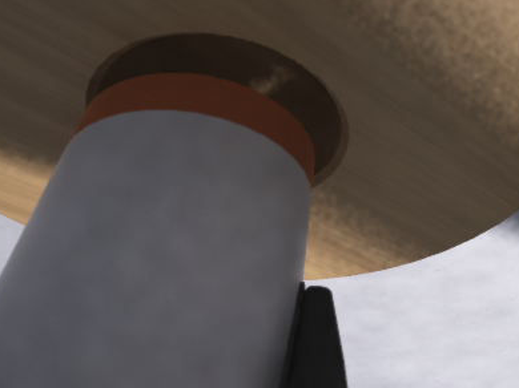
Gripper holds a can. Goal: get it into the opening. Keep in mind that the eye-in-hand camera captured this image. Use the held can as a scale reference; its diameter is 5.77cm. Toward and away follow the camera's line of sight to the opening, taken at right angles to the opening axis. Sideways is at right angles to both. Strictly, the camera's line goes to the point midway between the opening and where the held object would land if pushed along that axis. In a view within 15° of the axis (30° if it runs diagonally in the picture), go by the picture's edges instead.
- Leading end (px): x=203, y=147
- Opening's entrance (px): x=221, y=131
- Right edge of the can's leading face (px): x=303, y=169
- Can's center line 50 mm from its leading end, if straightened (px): x=141, y=351
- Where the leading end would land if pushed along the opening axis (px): x=206, y=138
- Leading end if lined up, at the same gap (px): x=219, y=139

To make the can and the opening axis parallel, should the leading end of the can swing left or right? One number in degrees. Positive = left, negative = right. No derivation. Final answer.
-1

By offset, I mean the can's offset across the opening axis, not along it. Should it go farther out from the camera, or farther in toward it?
Farther in toward the camera, 4.5 mm.

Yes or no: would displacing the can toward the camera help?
Yes

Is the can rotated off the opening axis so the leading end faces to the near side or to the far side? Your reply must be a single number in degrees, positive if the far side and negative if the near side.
-1
